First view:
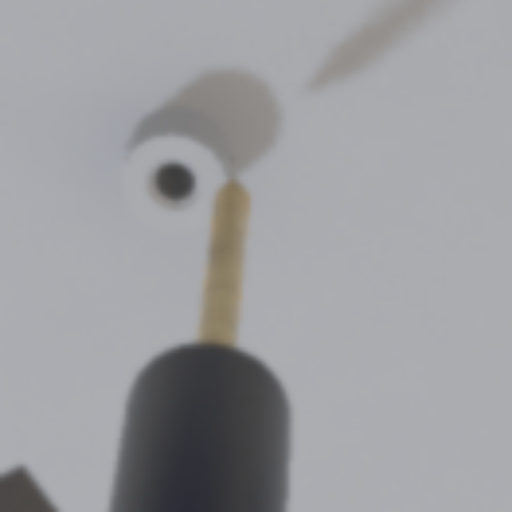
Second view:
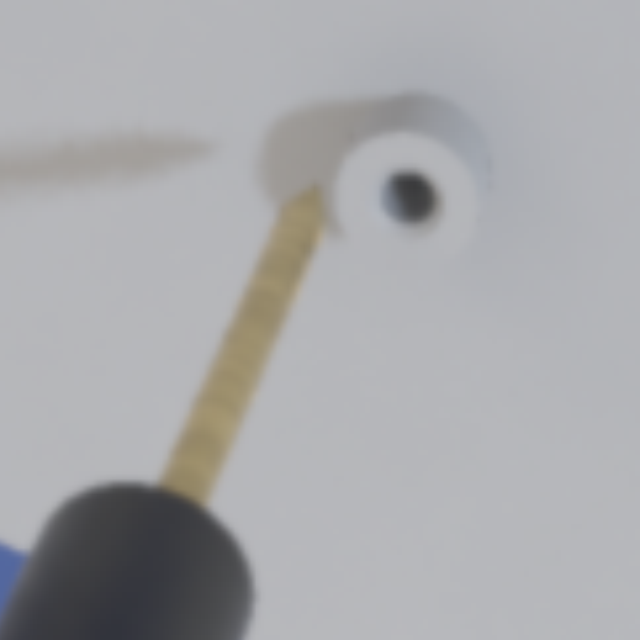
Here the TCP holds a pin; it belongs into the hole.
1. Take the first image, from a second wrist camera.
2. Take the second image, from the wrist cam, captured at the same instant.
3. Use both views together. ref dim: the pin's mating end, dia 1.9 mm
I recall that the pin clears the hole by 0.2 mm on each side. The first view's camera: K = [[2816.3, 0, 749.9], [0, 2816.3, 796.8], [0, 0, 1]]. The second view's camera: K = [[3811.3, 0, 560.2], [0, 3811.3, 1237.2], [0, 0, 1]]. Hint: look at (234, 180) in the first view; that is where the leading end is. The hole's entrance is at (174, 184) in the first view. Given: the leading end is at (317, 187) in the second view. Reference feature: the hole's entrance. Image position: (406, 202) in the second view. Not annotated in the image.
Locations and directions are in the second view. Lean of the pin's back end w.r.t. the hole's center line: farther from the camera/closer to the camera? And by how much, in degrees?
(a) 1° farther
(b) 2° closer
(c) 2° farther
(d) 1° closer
c
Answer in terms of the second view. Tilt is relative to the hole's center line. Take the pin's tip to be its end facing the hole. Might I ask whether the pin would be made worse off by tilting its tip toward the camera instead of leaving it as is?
Yes
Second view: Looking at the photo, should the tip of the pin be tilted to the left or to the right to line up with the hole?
To the left.
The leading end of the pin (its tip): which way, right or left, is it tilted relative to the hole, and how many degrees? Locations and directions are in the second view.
Right, 2°
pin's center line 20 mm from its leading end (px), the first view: (218, 331)
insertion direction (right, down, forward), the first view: [-0.09, -0.58, 0.81]
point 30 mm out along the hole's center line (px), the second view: (283, 581)
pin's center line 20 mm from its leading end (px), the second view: (206, 439)
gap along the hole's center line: 1.2 mm
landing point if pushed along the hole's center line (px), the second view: (321, 174)
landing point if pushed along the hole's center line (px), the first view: (235, 171)
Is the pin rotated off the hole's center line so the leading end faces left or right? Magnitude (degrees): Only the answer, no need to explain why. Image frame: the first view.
1° left
